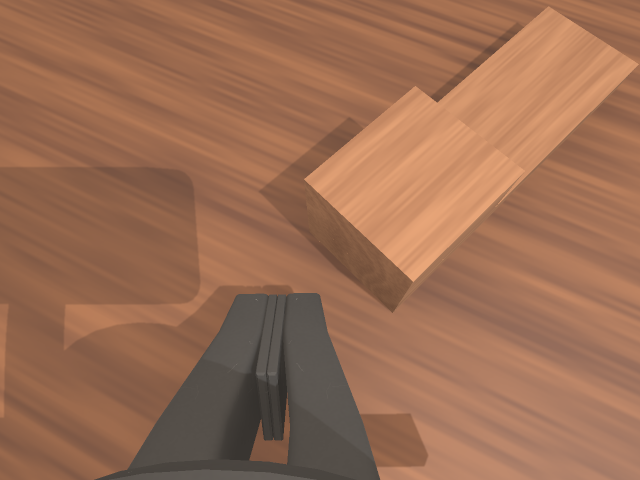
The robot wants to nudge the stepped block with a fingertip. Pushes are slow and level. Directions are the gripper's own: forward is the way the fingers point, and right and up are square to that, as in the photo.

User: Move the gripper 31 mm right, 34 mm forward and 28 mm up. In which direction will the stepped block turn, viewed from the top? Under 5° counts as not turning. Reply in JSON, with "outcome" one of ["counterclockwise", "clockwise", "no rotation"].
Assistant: {"outcome": "clockwise"}

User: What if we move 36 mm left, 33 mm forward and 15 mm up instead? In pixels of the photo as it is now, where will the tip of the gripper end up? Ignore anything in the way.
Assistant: (180, 230)

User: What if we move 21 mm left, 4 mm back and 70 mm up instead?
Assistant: (160, 83)

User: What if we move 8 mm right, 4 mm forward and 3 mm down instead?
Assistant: (307, 323)
